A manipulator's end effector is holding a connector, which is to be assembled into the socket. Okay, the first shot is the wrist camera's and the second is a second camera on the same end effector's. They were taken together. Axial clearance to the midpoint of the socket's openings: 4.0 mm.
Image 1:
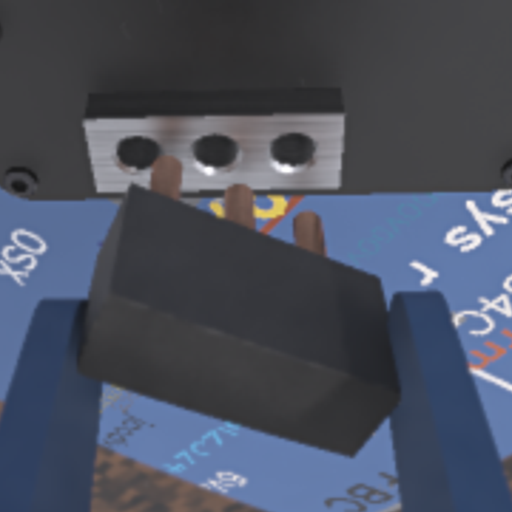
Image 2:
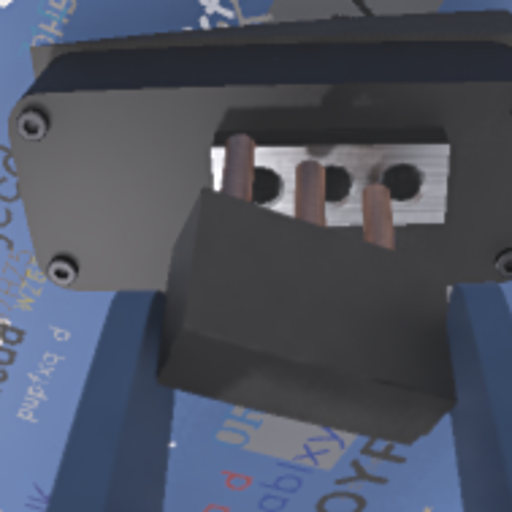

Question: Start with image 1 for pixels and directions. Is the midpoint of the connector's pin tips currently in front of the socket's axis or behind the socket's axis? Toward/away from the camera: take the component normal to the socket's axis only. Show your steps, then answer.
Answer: Image 1: leading end at x=238, y=196, socket at x=215, y=154
Image 2: leading end at x=309, y=171, socket at x=331, y=186
Let g be the gap along the axis, d the offset away from image 1's camera, and s the offset to the right in image 1
s ≈ 3.7 mm
In image 1 it looks 6.4 mm out along the axis: 0.67 g + 0.75 d - 0.02 s = 6.4
In image 2 it looks -2.7 mm out along the axis: 0.49 g - 0.87 d - 0.07 s = -2.7
Solving: g = 4.0 mm, d = 5.1 mm
Final answer: Behind
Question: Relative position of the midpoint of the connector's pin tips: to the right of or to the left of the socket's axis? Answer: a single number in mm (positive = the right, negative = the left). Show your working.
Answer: Leading end at x=238, y=196, socket at x=215, y=154
Gap along the axis ≈ 4.0 mm
Pushed straight in, it lands at x=238, y=178
Its miss has a component of 23.5 px to the right
Scale that way ≈ 6.37 px/mm
Offset = 23.5 / 6.37 = 3.7 mm
Final answer: +3.7
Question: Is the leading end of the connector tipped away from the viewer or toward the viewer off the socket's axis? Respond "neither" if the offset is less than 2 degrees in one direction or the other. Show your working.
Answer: If it were straight, the connector would be seen about 45° from end-on
It's seen about 32° from end-on
Its tail end leans 45 - 32 = 13° toward the viewer, so its leading end points away from the viewer
Final answer: Away
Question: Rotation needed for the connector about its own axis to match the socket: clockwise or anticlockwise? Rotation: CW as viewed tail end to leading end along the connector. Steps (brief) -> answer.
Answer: Across its leading end, its midline runs from x=154, y=163 to x=319, y=227
Matched to the socket, that would run from x=148, y=198 to x=329, y=193
So it's rolled about 26° clockwise
Final answer: Anticlockwise
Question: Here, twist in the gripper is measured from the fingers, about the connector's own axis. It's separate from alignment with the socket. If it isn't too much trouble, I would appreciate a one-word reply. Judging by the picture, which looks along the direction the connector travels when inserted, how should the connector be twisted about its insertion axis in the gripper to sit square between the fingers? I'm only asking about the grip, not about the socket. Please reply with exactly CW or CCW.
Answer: CCW
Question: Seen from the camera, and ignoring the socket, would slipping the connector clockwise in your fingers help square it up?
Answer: No
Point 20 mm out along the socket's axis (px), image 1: x=213, y=251
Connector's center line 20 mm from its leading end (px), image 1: x=240, y=273
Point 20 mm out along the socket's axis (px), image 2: x=334, y=254
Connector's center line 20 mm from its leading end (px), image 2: x=309, y=264
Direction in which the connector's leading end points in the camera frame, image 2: [-0.01, -0.66, 0.75]
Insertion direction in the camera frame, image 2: [-0.02, -0.48, 0.88]
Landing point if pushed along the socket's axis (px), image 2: x=309, y=159
